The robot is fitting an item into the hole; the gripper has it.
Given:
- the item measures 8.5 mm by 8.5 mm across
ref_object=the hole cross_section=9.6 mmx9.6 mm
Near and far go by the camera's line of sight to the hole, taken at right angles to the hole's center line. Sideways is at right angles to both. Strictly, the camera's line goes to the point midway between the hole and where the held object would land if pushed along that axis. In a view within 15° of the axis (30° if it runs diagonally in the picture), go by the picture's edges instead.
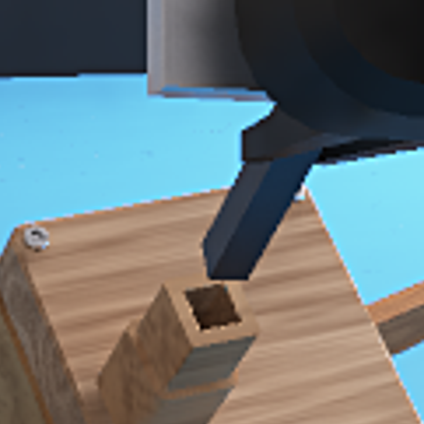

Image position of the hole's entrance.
(212, 306)
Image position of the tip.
(224, 261)
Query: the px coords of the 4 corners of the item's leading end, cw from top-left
(201, 243), (241, 243), (248, 279), (208, 279)
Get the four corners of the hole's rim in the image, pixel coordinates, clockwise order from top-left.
(183, 291), (223, 283), (241, 322), (201, 330)
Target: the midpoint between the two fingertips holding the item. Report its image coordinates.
(280, 150)
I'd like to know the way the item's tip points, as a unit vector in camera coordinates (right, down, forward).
[-0.18, 0.49, 0.85]
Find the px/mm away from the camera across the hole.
3.8
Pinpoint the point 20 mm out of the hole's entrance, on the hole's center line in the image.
(245, 256)
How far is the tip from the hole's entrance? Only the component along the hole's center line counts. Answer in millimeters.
17.5 mm
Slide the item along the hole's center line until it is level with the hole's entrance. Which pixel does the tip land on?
(196, 305)
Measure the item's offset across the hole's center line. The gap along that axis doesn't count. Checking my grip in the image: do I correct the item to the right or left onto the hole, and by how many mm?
Right, 2.9 mm
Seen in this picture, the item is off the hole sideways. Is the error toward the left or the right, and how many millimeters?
Toward the left, 2.9 mm
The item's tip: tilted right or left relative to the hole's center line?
Right
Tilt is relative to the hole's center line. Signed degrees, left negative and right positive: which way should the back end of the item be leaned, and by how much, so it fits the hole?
+2°
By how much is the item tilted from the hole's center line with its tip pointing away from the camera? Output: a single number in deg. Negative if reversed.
3
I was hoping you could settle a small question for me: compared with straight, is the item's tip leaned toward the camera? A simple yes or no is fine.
No
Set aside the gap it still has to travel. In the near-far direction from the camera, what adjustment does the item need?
Move it farther from the camera.
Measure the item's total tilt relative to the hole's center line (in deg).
3
